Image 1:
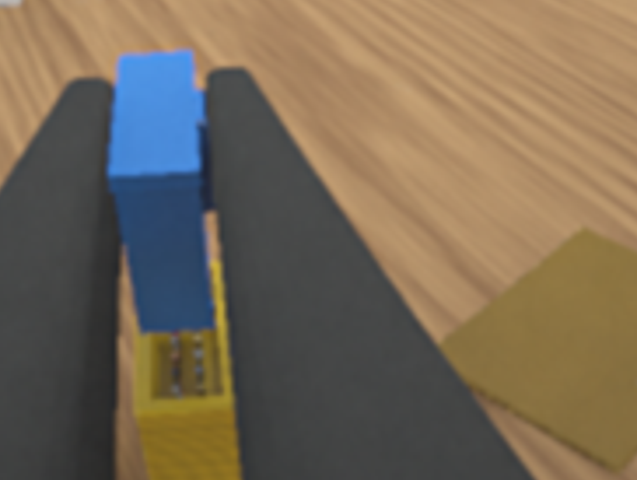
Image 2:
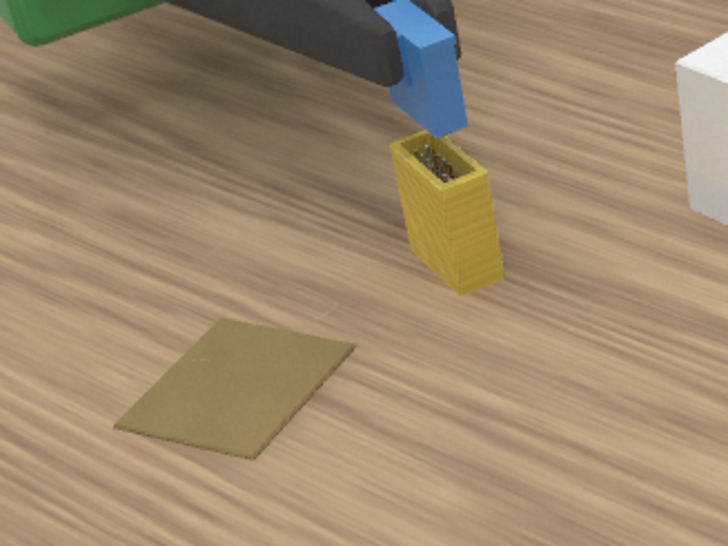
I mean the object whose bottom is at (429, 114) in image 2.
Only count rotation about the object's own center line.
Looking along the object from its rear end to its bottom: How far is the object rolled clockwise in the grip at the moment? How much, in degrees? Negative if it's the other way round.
0.0
